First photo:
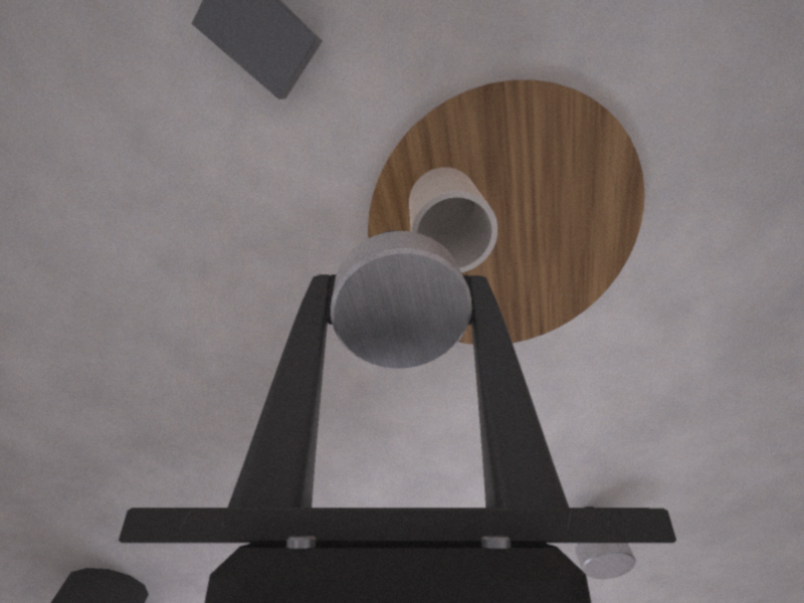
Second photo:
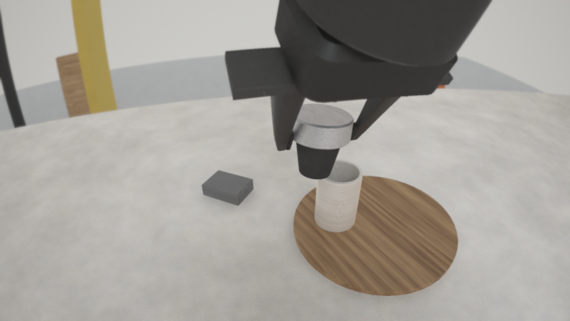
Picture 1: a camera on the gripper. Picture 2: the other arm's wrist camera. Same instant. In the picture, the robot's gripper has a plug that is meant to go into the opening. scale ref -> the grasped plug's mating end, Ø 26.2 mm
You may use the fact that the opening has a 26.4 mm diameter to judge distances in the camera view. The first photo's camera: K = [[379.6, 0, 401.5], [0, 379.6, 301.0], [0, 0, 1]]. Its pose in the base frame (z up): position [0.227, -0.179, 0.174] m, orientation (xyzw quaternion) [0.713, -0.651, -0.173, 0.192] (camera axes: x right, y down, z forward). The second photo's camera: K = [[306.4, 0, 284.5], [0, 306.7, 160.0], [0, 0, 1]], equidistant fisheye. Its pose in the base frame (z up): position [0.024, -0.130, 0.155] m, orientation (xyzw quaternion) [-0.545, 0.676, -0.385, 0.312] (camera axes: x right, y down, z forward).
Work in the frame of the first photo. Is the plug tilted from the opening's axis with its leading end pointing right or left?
Left

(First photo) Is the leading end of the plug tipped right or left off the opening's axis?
Left

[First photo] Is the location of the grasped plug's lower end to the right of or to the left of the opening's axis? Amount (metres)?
Left, 0.0218 m

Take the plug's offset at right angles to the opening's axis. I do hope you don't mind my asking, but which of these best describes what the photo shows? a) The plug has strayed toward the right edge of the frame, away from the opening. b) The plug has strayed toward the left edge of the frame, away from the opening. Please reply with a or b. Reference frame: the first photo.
b

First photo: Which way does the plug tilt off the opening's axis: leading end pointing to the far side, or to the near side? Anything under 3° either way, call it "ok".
ok

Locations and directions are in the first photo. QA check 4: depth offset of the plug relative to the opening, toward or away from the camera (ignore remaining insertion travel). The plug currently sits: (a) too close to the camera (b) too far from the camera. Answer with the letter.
b

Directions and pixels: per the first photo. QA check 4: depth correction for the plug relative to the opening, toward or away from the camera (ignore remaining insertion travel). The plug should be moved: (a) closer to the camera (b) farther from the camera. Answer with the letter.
a
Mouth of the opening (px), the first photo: (454, 234)
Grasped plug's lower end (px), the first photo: (394, 257)
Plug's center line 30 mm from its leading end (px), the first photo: (400, 301)
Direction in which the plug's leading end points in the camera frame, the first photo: [-0.07, -0.50, 0.86]
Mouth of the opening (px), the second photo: (340, 171)
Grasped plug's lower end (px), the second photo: (314, 170)
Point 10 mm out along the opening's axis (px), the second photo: (341, 158)
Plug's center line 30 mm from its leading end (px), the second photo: (320, 125)
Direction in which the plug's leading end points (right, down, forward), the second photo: [-0.07, 0.87, 0.49]
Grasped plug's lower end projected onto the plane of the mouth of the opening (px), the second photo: (314, 181)
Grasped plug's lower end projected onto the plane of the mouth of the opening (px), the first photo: (394, 249)

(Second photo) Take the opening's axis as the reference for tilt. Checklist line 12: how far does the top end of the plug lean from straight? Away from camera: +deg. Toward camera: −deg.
2°

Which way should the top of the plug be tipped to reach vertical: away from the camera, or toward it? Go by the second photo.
toward
